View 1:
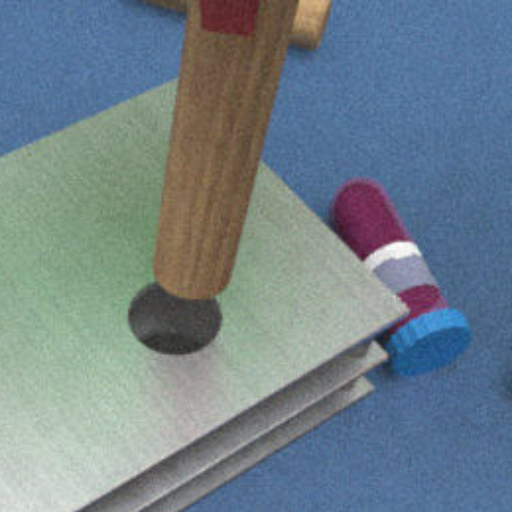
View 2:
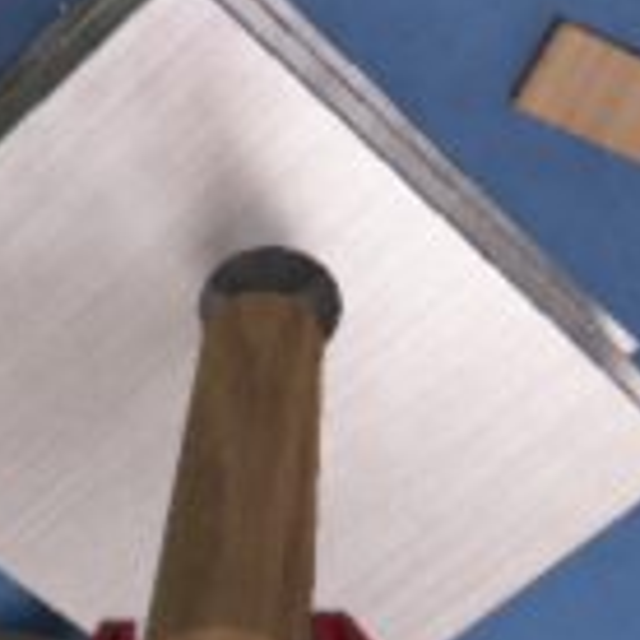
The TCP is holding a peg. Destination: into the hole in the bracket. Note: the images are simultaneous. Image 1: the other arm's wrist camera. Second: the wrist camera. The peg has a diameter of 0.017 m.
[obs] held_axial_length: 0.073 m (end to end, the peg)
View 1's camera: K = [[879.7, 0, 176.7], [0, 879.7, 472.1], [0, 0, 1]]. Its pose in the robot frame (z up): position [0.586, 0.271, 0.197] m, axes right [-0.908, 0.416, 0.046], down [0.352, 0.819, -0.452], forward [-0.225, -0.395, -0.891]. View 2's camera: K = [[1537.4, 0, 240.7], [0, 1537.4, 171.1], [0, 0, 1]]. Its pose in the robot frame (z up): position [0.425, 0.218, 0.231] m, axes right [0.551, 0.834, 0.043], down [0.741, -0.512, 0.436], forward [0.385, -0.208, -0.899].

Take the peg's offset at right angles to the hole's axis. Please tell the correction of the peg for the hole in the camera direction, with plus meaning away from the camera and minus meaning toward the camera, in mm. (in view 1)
-1.5 mm
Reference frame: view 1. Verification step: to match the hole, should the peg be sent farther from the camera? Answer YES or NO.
NO
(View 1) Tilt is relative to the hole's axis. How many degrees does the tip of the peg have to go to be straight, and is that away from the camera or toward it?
6°, away from the camera
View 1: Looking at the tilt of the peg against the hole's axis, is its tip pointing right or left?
Left
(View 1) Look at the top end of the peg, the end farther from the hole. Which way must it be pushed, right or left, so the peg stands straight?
Left
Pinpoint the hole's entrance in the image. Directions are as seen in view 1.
(174, 316)
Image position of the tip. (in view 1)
(191, 274)
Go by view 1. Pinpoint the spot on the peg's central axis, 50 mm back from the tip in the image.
(233, 56)
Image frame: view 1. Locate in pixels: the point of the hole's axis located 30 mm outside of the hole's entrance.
(181, 222)
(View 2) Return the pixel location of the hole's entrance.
(270, 309)
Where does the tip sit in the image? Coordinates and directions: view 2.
(263, 341)
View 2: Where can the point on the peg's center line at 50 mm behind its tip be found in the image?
(237, 560)
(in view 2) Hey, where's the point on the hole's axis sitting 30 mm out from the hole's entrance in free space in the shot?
(283, 428)
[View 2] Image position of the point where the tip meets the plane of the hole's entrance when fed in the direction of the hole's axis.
(258, 294)
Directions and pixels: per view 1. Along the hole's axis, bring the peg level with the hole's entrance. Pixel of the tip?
(187, 311)
